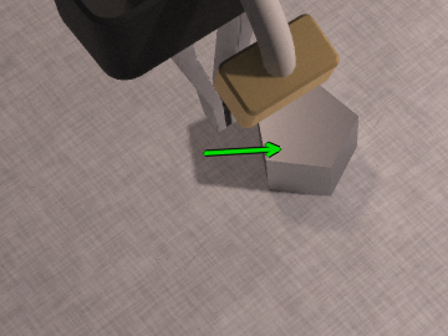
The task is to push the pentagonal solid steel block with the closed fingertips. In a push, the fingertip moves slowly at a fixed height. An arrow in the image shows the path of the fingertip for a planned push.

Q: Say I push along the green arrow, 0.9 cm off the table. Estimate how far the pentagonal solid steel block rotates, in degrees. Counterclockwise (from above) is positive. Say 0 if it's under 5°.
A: 0
